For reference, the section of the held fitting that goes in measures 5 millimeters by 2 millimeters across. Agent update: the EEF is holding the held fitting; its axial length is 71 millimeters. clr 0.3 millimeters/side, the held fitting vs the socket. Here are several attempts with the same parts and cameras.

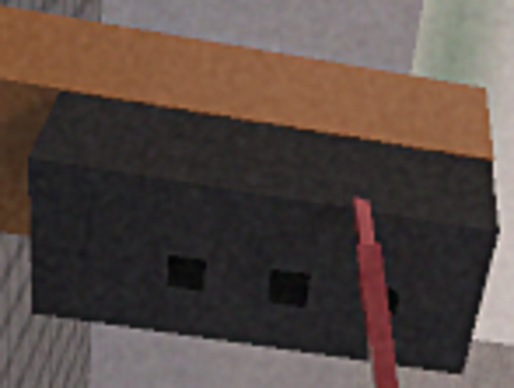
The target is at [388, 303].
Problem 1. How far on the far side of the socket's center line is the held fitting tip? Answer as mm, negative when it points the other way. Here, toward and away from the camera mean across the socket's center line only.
-15.2
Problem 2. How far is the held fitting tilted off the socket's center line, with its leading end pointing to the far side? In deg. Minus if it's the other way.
-4
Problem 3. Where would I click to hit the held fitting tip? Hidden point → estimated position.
[362, 212]
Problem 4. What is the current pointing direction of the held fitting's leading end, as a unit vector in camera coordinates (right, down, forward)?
[-0.10, -0.71, 0.70]

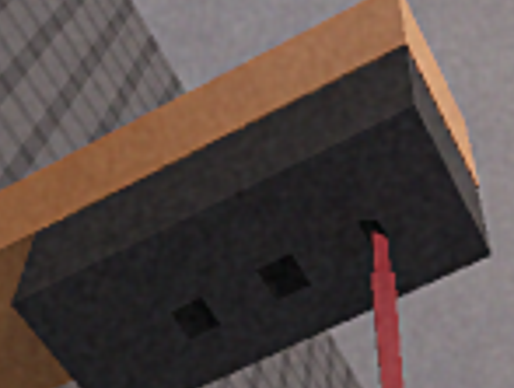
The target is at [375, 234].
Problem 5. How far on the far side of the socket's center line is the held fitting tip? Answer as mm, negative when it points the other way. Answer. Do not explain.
+1.0
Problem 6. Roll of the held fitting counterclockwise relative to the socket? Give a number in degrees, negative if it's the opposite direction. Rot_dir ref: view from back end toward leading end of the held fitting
-25
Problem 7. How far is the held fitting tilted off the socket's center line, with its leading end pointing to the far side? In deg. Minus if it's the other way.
0
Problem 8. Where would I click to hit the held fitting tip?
[379, 247]
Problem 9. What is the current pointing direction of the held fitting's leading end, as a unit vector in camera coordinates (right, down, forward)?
[-0.06, -0.64, 0.76]

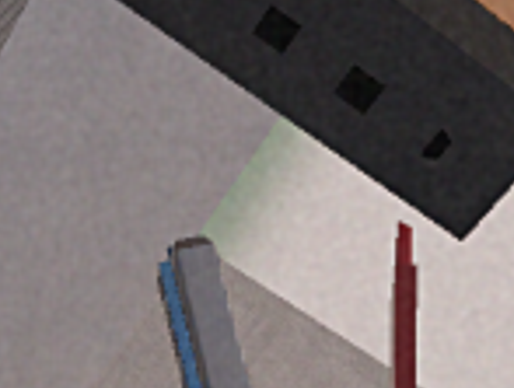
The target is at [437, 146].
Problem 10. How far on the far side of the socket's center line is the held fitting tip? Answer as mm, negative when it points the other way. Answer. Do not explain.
+1.0
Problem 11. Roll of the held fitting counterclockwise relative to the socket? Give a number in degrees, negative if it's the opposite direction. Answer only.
+31
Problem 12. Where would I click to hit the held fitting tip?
[403, 236]
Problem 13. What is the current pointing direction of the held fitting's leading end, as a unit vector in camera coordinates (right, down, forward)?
[0.00, -0.67, 0.75]

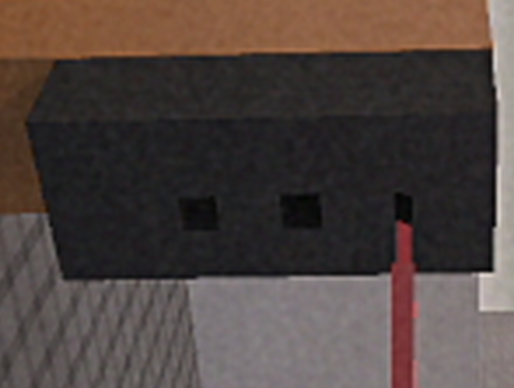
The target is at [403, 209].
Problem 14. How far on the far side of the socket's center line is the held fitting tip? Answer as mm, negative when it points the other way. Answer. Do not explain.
0.0
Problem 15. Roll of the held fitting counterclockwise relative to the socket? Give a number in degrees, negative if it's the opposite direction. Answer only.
0
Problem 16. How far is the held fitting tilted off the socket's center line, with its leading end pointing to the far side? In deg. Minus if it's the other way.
0
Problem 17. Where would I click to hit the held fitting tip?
[403, 236]
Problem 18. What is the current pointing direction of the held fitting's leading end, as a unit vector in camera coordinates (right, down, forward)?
[0.00, -0.67, 0.75]

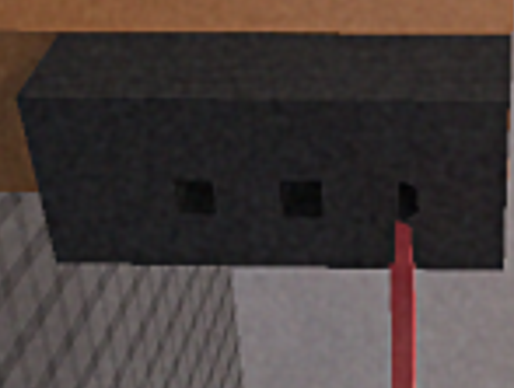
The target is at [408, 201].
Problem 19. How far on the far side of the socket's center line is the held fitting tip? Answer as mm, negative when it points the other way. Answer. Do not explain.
+5.3
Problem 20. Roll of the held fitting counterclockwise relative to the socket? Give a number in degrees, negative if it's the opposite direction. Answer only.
+2
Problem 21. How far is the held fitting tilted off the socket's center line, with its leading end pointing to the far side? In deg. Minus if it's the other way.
+1
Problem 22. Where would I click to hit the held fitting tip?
[403, 236]
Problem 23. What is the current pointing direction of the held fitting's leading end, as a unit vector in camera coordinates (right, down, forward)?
[0.00, -0.67, 0.75]

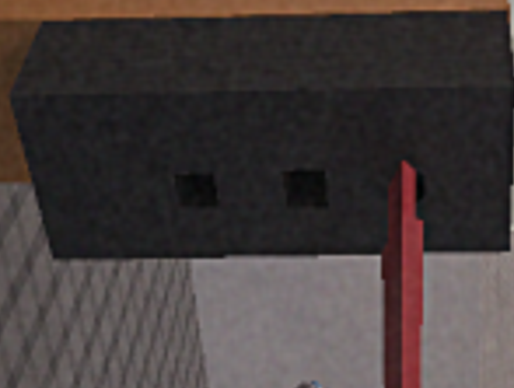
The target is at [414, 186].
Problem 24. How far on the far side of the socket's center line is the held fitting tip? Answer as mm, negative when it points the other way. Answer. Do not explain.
-1.8
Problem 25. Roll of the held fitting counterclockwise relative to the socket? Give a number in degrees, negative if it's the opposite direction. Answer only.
-23
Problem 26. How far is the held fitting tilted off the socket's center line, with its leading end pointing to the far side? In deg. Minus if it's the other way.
-5
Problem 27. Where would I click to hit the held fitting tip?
[402, 176]
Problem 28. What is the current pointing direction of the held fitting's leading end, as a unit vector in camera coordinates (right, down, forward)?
[0.00, -0.77, 0.64]

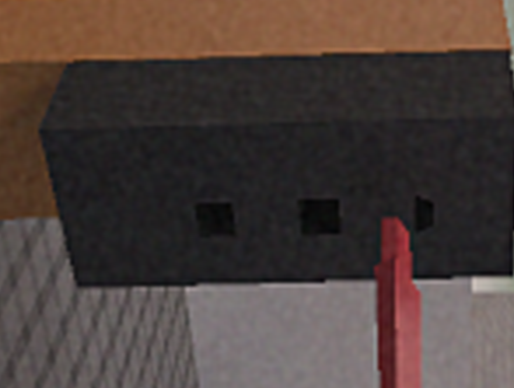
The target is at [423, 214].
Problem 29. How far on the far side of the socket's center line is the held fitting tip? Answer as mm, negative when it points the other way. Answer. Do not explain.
-0.6
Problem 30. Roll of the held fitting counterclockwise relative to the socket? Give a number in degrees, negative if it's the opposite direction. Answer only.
+30
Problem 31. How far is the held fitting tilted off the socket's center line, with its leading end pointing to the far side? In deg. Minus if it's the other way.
0
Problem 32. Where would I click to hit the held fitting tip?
[397, 229]
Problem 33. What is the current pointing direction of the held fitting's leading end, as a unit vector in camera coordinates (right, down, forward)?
[-0.02, -0.68, 0.74]

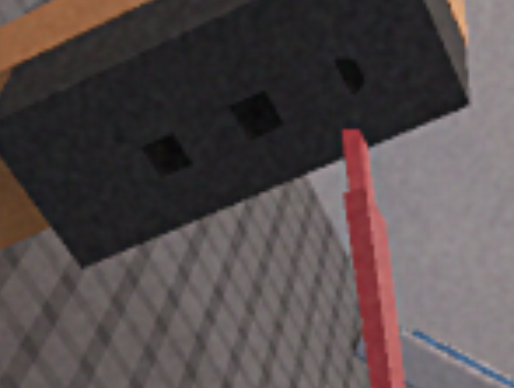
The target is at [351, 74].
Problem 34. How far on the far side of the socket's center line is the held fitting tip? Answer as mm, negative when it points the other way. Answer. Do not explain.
+2.1
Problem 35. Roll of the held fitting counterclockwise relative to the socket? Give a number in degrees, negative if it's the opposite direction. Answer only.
-3
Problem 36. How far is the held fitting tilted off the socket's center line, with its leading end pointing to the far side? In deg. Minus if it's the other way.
-14
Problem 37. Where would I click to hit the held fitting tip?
[355, 140]
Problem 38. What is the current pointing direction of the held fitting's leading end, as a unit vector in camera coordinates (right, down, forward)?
[-0.11, -0.82, 0.56]
